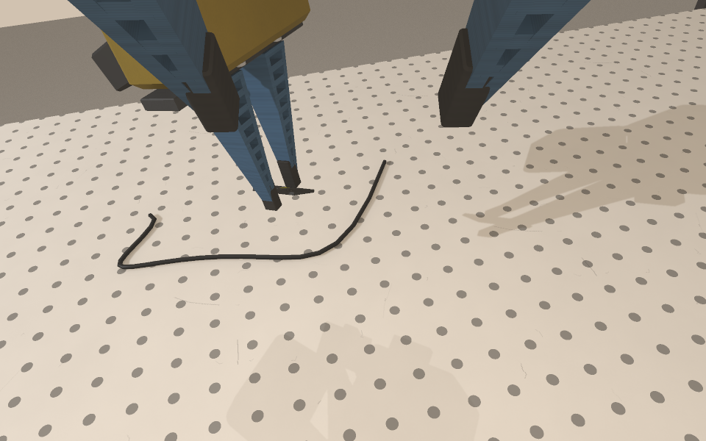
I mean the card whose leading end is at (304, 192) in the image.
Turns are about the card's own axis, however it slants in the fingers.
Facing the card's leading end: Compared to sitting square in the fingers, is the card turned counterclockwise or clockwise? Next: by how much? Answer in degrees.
32 degrees clockwise

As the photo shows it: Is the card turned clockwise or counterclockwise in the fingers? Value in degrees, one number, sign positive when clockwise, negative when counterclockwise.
32

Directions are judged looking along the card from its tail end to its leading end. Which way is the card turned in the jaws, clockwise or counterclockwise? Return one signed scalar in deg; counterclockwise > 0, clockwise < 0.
32
